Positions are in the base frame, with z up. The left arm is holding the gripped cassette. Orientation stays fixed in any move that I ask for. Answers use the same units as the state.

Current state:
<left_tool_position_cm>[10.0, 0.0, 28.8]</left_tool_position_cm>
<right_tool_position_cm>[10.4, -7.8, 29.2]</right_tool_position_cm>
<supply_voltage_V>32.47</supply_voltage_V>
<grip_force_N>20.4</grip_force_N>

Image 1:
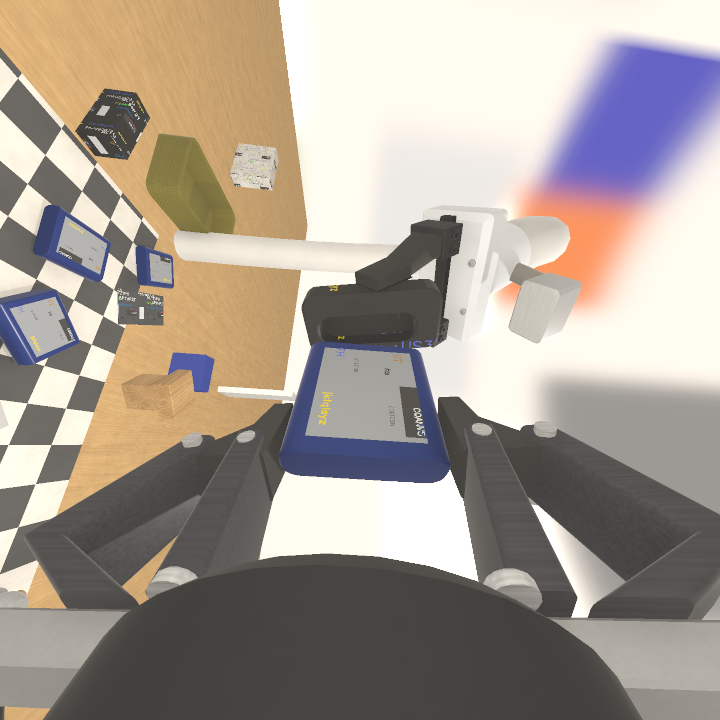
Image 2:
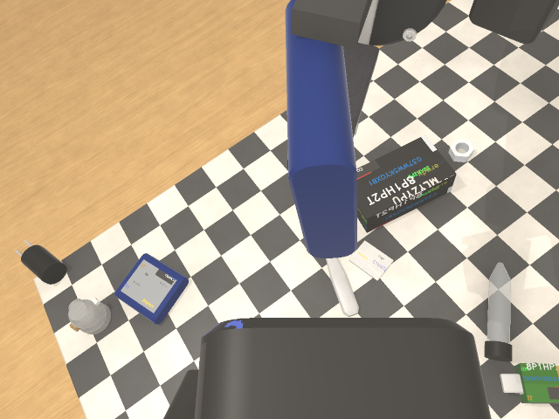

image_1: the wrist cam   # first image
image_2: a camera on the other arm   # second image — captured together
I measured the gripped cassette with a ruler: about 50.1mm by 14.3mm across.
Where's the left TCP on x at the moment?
10.0 cm
